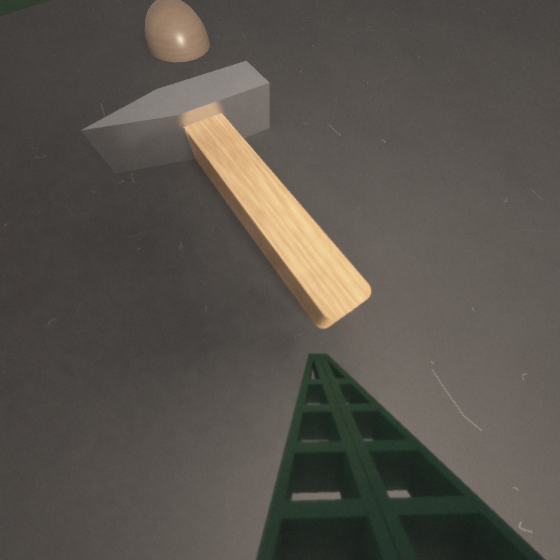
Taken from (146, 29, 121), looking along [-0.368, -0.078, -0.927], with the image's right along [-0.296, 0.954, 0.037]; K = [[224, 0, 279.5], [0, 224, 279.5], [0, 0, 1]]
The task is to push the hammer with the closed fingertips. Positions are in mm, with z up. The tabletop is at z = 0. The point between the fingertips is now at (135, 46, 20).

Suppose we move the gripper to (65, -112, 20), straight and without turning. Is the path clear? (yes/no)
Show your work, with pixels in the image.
Path of the gripper's tip: (317, 357) to (89, 156)
Height above the table: 20 mm to 20 mm
Nothing is in the way.
Answer: yes
